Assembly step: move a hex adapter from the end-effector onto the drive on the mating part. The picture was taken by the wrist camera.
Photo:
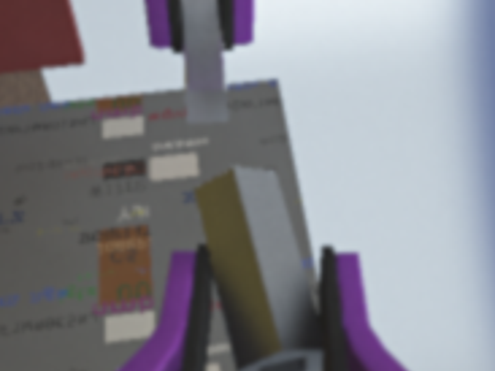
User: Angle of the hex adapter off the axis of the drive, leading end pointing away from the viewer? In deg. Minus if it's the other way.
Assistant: -12

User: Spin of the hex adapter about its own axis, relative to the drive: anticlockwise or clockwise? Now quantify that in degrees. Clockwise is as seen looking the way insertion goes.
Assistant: 3° anticlockwise

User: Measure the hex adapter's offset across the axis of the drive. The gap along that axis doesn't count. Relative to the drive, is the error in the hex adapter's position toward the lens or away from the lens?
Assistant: Away from the lens

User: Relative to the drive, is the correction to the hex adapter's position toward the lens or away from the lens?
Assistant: Toward the lens

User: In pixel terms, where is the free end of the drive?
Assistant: (207, 106)

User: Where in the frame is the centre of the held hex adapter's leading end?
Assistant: (235, 191)

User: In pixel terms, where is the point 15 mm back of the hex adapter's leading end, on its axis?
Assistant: (258, 278)

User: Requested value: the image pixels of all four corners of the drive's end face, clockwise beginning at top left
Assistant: (184, 91), (227, 89), (228, 121), (187, 123)

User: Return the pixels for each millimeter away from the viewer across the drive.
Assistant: 5.1

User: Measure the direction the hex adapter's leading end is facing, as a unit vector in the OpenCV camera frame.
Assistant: [-0.25, -0.86, 0.45]

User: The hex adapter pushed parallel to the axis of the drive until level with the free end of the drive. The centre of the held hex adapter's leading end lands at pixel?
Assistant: (230, 136)

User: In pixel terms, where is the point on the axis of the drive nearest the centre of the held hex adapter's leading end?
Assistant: (211, 162)
